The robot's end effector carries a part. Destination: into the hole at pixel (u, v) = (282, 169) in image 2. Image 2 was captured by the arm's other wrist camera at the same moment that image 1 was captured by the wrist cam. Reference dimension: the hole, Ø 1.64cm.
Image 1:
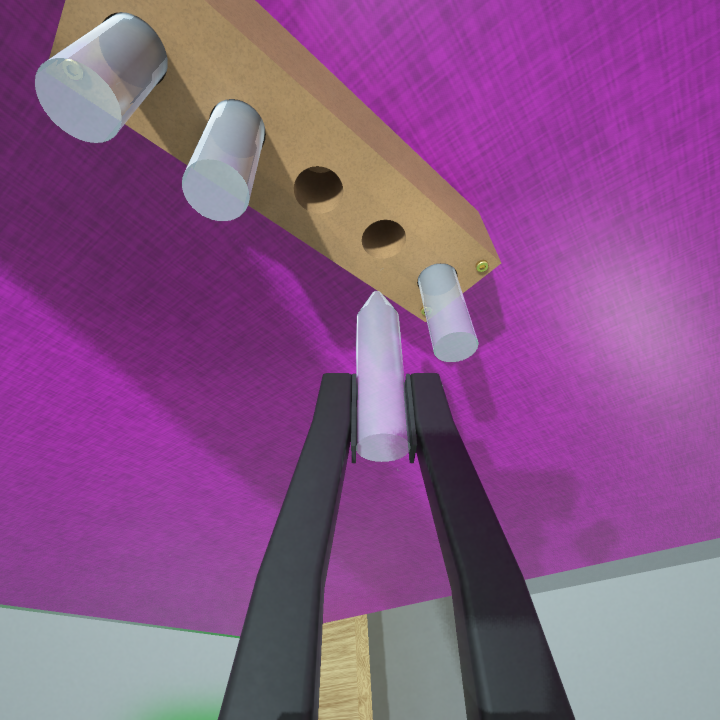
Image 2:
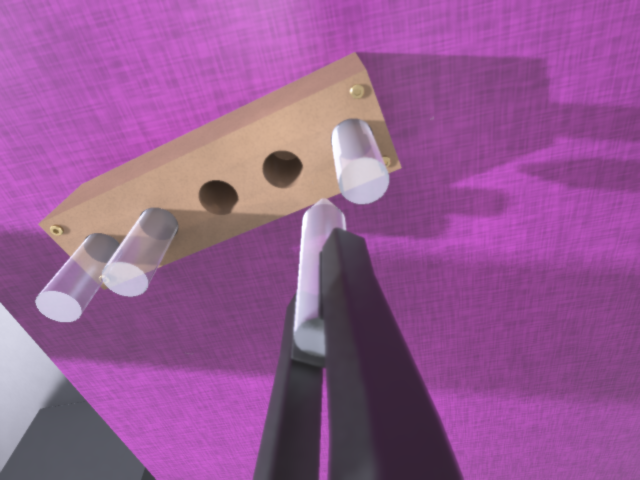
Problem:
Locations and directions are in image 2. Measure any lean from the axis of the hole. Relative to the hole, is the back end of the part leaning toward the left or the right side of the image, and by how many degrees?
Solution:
Toward the left side, 2 degrees
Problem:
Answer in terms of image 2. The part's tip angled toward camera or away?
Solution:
toward
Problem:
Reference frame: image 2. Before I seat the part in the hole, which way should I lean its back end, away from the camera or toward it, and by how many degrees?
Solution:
Toward the camera, by 2 degrees.
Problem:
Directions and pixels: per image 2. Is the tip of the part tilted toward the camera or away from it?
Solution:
toward
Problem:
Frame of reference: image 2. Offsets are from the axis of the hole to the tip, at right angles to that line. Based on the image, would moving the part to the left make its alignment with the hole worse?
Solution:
No
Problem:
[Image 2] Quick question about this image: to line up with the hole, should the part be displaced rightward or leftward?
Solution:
It should be displaced leftward.
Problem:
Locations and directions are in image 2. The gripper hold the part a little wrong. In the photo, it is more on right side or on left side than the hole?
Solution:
Right side
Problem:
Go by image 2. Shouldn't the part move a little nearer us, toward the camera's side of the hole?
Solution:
Yes
